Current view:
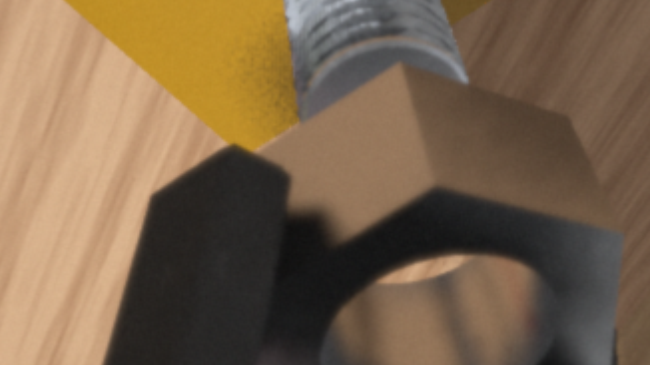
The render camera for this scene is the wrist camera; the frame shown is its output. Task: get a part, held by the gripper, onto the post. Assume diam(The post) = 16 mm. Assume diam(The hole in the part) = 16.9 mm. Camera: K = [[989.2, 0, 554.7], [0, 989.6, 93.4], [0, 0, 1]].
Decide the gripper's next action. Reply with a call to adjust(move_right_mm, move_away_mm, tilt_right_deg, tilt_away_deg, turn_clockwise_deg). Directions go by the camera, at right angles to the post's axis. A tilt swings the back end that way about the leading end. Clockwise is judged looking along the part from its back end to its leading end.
adjust(0.1, 0.4, 0, 0, 0)
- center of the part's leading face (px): x=411, y=209
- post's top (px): x=389, y=112
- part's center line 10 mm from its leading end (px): x=434, y=302
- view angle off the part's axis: 44 degrees
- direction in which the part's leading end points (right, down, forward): [-0.28, -0.59, 0.76]
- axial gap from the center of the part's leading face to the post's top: 1.3 cm
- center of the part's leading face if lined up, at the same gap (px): x=414, y=212
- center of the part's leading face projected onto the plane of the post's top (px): x=386, y=110
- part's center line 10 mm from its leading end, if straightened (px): x=434, y=302
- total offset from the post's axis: 0.0 cm
